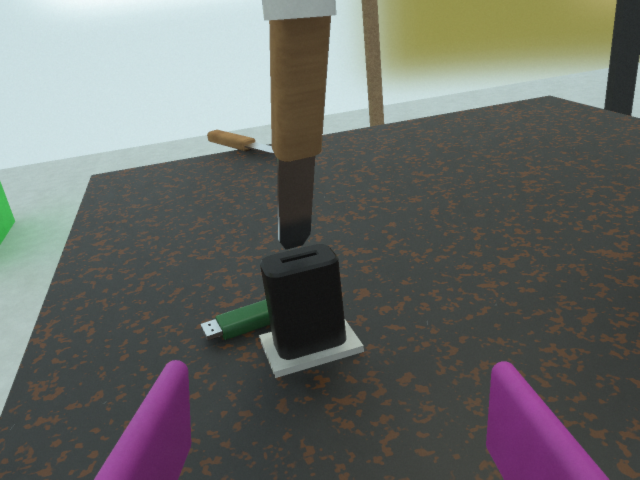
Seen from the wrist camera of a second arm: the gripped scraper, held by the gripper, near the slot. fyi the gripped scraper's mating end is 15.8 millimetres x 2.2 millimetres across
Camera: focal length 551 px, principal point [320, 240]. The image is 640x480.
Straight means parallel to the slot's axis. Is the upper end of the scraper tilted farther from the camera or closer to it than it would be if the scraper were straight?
closer
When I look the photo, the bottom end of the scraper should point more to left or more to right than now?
right
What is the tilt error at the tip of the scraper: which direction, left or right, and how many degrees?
Left, 6°
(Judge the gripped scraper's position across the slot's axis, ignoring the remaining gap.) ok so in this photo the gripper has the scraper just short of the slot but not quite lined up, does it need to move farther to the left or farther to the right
farther to the right
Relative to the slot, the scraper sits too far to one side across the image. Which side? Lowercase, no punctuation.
left
